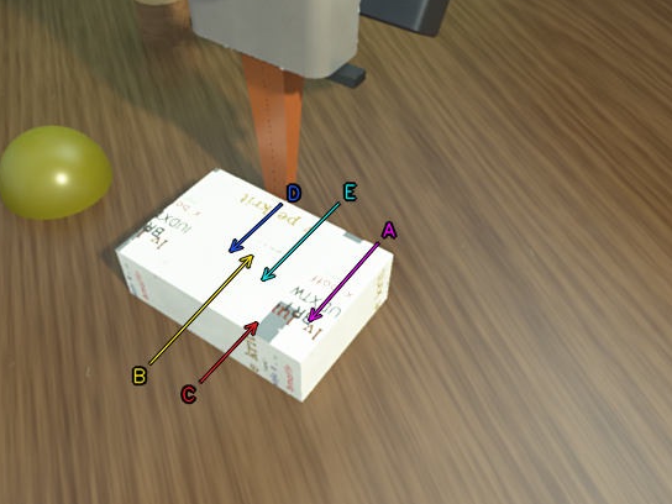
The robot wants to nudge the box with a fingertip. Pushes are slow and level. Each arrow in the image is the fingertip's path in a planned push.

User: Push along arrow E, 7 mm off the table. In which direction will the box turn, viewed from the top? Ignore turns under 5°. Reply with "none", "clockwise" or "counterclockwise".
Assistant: none
